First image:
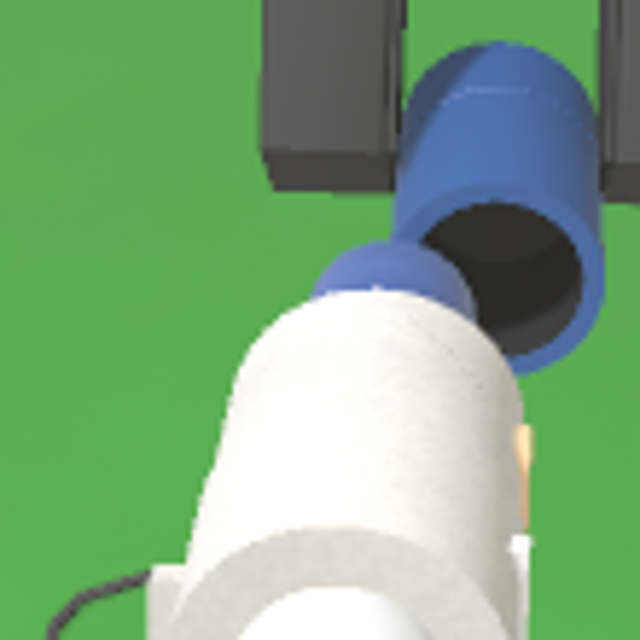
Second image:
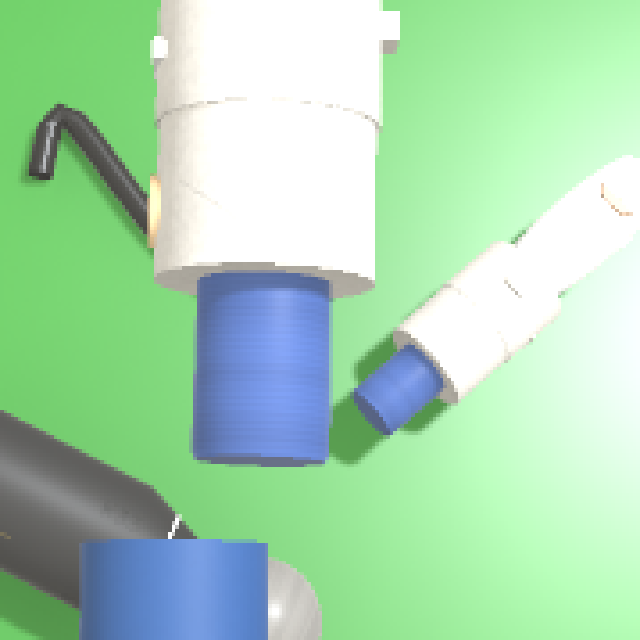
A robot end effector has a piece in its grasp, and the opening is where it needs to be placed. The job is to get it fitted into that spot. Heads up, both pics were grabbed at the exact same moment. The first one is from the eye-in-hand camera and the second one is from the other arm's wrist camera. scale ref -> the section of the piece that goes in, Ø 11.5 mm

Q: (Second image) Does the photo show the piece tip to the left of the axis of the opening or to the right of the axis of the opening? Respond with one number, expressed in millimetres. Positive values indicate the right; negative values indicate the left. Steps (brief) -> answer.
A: Leading end at (260, 461), opening at (174, 543)
Gap along the axis ≈ 6.6 mm
Pushed straight in, it lands at (260, 543)
Its miss has a component of 86.3 px to the right
Scale that way ≈ 12.13 px/mm
Offset = 86.3 / 12.13 = 7.1 mm
So: 7.1
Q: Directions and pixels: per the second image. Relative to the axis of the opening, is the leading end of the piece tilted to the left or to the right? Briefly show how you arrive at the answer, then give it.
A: Leading end at (260, 461)
30 mm back along its center line: (268, 110)
If it were straight, that would be at (258, 110)
The difference has a component of 10.0 px to the right
At about 11.39 px/mm, that's 10.0 / 11.39 = 0.9 mm
Its back end leans asin(0.9 / 30) = 2° that way, so its leading end points to the left
So: left
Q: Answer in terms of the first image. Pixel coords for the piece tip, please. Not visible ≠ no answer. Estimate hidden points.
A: (392, 312)
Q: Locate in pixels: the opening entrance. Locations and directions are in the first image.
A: (496, 280)
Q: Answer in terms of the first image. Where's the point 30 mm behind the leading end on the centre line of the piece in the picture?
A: (358, 550)
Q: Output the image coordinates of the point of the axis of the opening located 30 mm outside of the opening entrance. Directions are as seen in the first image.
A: (492, 507)
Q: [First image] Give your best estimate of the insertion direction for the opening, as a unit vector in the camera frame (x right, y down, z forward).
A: [0.04, -0.31, 0.95]
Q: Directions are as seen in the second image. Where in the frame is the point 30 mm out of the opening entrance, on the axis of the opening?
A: (176, 185)
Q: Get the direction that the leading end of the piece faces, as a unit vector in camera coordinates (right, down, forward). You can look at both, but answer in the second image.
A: [-0.03, 0.96, -0.29]
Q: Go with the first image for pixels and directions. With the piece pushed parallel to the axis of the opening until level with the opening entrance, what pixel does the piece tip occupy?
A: (396, 268)
